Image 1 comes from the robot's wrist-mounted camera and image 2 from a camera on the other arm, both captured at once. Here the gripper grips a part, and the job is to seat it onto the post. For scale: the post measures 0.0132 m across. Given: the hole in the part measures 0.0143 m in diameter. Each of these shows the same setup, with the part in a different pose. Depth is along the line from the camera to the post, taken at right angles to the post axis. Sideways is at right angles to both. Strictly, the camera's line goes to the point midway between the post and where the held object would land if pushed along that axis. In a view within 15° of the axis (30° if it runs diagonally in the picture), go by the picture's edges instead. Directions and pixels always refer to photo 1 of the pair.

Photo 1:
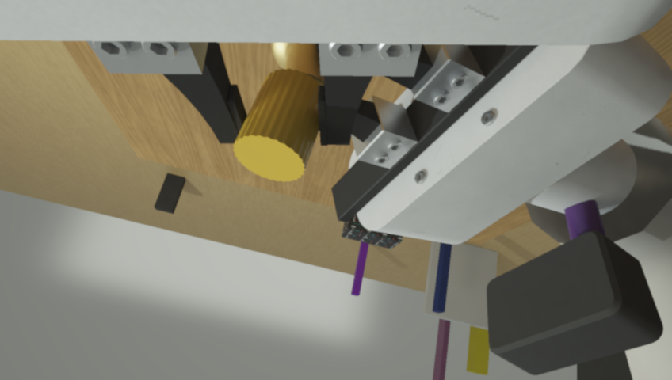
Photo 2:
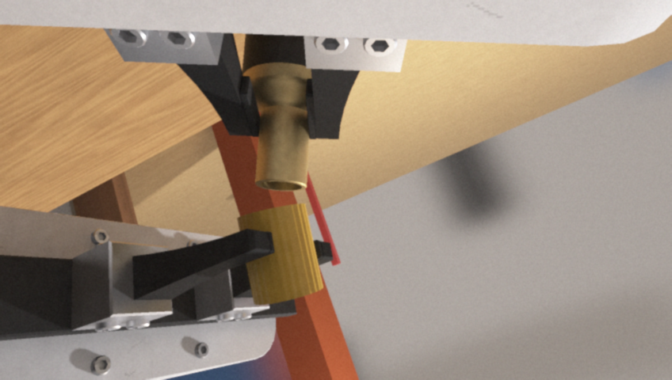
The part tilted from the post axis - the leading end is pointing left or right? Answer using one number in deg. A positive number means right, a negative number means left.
11
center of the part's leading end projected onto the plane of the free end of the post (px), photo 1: (297, 81)

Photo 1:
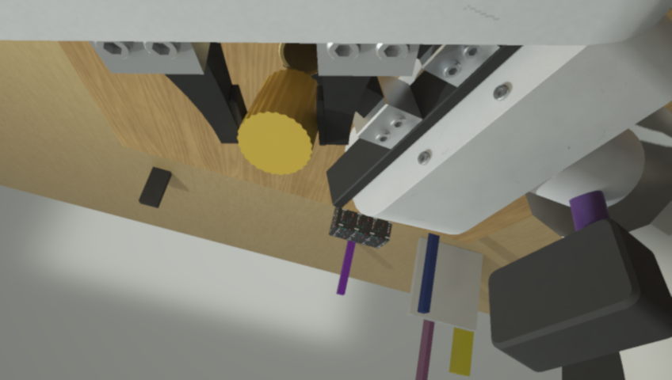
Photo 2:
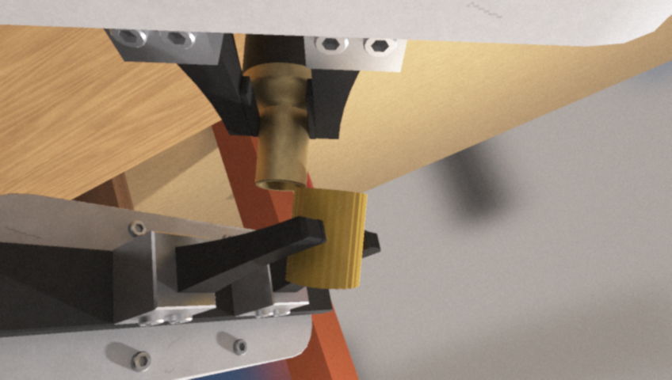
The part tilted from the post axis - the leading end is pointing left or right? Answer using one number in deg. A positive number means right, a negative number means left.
7
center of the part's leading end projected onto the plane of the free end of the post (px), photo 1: (293, 95)

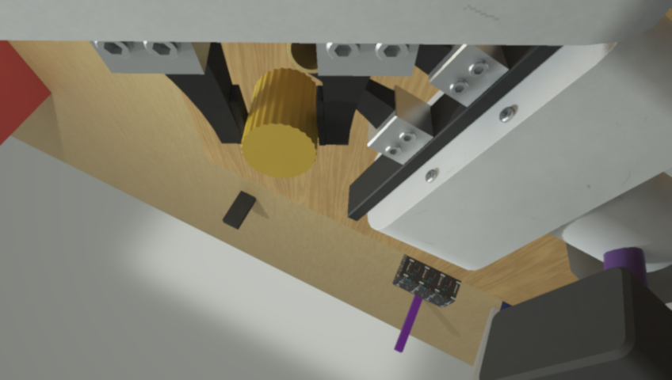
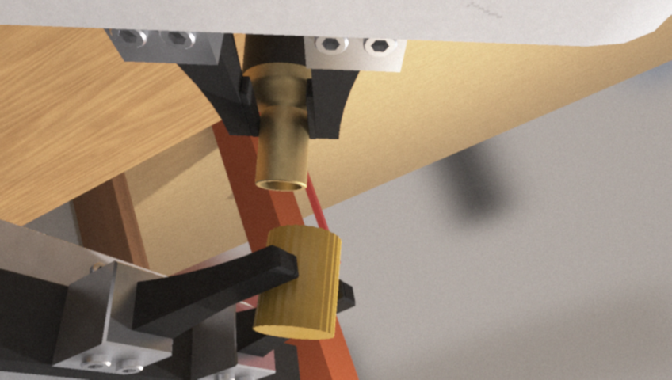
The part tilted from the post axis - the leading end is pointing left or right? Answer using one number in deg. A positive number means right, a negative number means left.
-15
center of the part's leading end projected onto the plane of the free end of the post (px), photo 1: (303, 74)

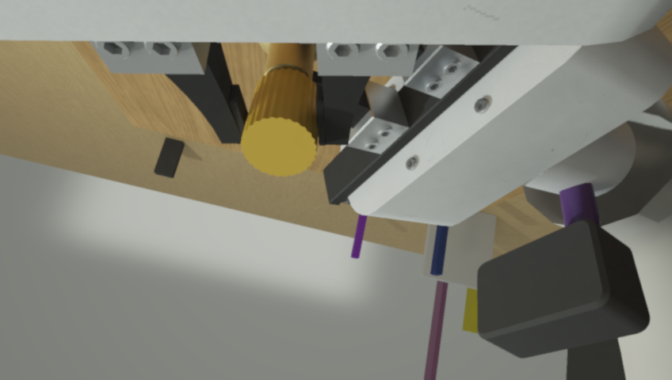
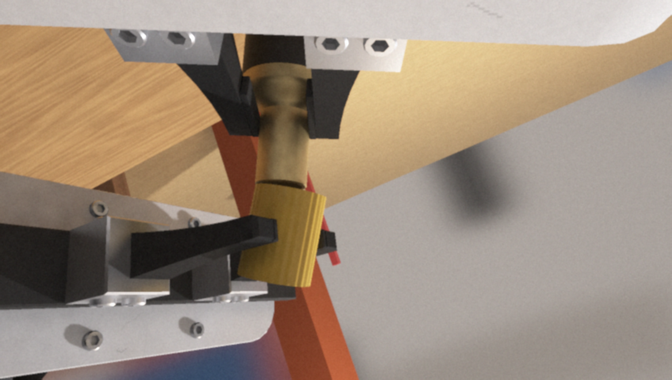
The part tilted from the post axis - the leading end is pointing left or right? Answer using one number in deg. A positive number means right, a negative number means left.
1
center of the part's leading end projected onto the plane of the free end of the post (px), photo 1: (288, 94)
